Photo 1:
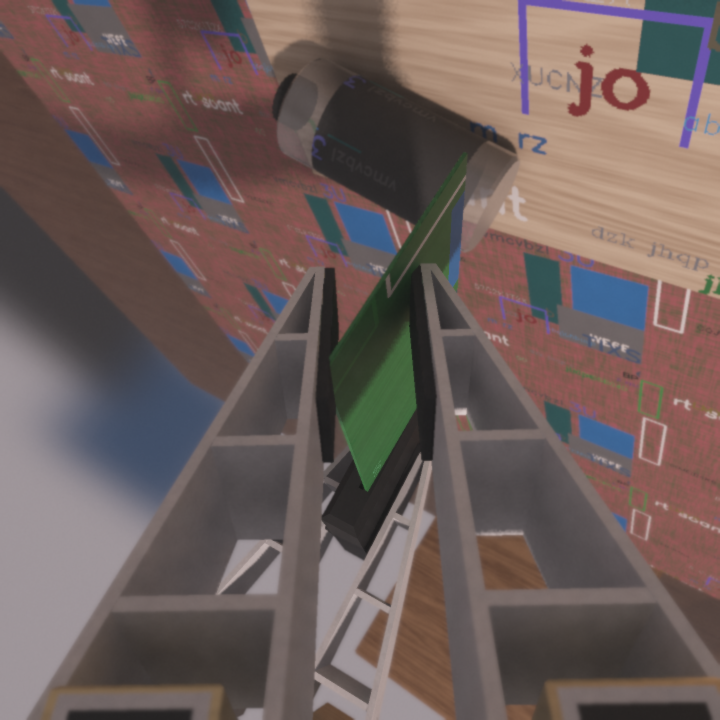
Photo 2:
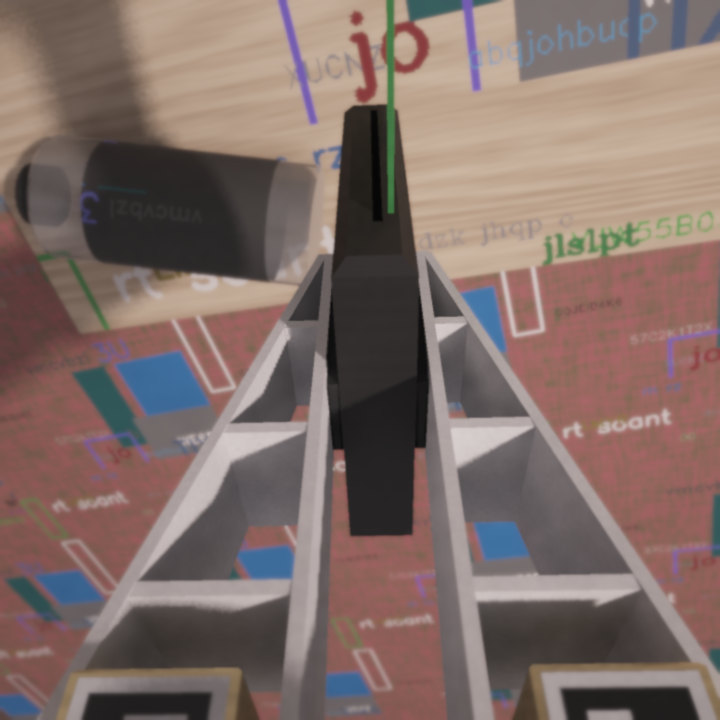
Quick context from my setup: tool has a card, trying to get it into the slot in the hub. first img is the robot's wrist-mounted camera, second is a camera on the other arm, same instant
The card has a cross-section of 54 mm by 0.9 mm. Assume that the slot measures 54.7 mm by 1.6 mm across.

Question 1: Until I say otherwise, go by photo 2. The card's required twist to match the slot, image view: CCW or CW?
CCW

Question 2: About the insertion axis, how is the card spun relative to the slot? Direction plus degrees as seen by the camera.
CW 2°

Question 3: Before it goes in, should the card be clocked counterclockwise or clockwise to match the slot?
counterclockwise

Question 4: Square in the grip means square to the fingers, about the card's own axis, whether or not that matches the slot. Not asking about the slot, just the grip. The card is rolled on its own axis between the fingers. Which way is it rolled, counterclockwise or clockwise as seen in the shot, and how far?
Clockwise, 31°

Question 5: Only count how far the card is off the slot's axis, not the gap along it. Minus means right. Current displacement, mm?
-3.1 mm

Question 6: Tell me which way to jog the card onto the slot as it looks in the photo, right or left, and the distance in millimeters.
Left, 3.1 millimeters
